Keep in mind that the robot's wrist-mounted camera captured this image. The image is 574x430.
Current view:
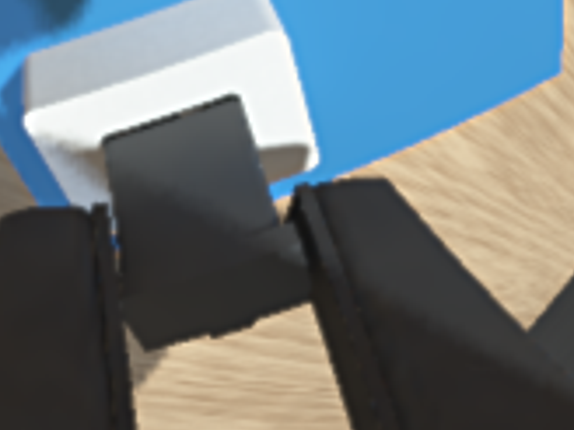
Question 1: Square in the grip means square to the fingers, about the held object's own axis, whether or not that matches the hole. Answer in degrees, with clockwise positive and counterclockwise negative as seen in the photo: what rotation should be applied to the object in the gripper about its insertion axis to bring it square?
+20.9°
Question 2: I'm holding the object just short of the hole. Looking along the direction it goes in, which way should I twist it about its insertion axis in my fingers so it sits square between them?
Clockwise
